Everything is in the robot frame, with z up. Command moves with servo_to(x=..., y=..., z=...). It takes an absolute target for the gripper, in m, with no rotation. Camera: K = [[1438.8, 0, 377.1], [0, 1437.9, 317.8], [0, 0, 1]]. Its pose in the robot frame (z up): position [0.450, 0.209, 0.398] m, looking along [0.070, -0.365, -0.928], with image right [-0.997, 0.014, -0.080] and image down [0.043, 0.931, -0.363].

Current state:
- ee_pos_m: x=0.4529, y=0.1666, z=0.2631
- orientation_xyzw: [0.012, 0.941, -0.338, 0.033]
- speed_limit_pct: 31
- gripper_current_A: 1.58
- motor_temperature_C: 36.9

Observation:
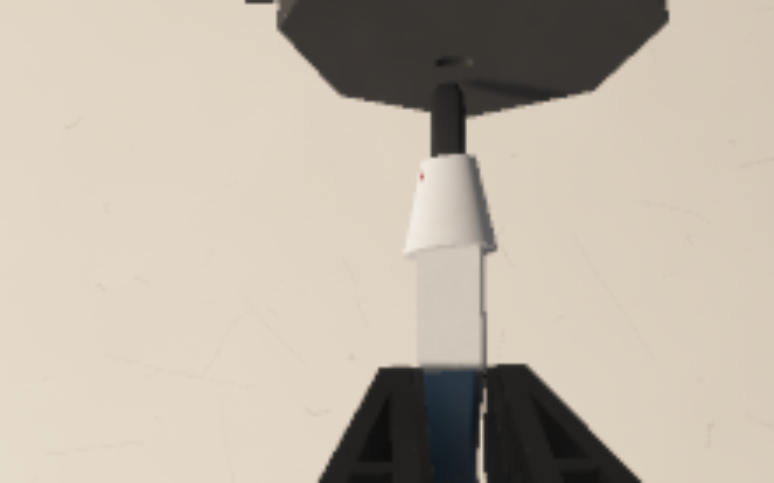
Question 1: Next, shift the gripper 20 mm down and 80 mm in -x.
servo_to(x=0.3729, y=0.1666, z=0.2431)

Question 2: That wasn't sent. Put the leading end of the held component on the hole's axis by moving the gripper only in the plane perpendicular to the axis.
servo_to(x=0.4521, y=0.1667, z=0.2661)
